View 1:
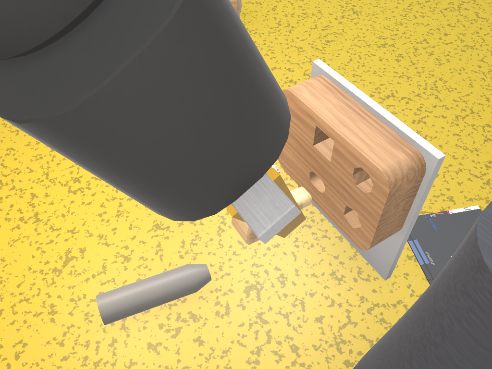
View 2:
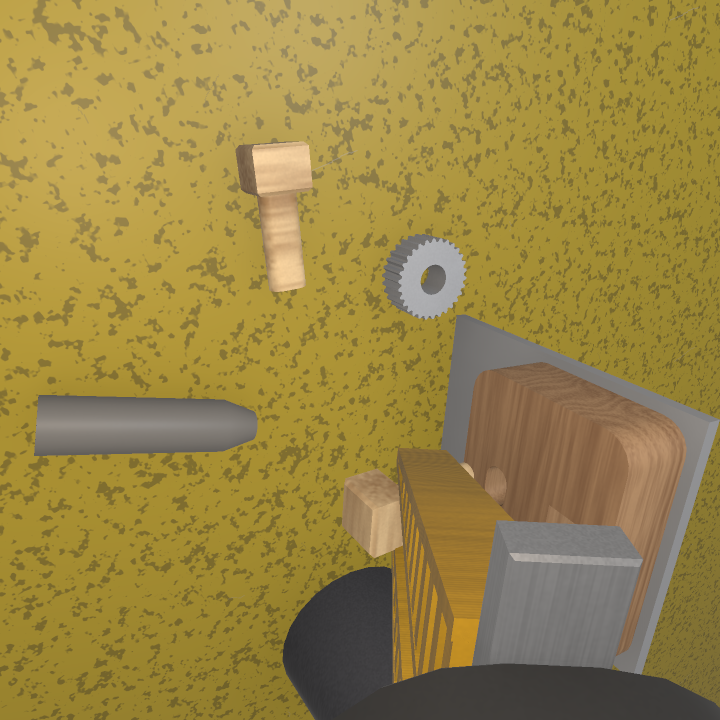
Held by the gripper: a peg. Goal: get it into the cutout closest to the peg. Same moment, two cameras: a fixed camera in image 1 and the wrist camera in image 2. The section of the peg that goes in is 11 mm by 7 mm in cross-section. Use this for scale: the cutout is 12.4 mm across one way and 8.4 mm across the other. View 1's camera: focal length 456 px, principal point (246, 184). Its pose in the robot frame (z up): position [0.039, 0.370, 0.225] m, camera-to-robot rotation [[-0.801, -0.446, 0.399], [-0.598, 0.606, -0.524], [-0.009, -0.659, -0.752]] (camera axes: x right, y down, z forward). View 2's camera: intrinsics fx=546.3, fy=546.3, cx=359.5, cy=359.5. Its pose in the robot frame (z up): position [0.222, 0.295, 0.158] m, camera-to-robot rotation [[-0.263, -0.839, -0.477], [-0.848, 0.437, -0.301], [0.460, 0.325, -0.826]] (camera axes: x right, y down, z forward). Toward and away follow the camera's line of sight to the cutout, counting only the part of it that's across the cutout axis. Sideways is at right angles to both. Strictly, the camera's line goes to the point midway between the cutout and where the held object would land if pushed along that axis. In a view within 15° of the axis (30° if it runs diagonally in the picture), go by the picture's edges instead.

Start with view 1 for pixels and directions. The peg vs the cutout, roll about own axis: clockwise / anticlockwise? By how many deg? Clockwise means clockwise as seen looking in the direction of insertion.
0°

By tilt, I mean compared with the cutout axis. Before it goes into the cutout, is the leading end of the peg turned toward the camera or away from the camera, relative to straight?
away

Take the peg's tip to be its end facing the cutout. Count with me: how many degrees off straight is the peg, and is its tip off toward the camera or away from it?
5 degrees, away from the camera.

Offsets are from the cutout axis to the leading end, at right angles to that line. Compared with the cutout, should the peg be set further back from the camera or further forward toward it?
Further forward

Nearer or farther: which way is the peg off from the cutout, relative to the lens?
Farther

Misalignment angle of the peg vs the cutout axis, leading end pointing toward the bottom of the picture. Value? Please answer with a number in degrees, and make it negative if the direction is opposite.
+4

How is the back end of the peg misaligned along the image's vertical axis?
Tilted up
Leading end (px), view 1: (305, 195)
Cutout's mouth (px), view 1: (316, 182)
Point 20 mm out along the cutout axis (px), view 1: (284, 198)
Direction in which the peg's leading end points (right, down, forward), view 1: [0.84, -0.33, 0.43]
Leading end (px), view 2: (465, 479)
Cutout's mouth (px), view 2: (495, 486)
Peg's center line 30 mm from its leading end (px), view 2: (385, 508)
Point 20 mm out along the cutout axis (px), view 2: (440, 502)
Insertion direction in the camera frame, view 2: [0.89, -0.11, 0.45]
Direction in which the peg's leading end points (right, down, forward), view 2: [0.83, -0.14, 0.54]
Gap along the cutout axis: 6.2 mm
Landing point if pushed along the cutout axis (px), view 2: (481, 475)
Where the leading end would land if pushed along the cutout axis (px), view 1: (315, 190)
